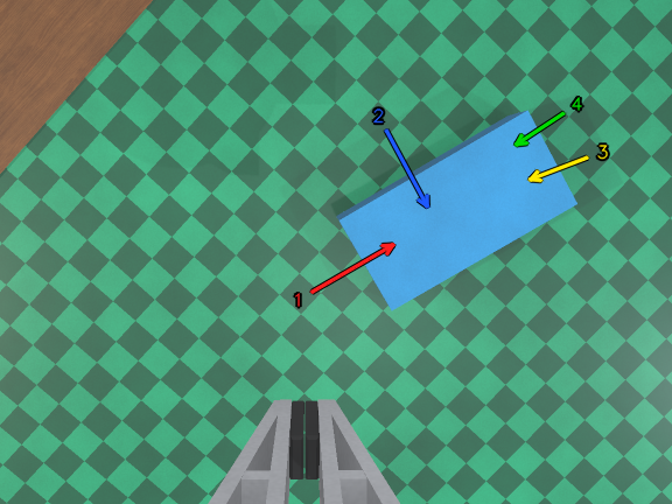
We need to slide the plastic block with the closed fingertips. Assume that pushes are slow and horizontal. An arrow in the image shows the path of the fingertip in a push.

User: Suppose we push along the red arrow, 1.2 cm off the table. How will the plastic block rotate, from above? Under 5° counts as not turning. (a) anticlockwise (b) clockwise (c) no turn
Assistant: c

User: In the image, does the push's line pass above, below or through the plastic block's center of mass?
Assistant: Through it

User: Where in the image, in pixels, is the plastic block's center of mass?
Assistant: (451, 210)

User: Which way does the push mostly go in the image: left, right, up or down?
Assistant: right
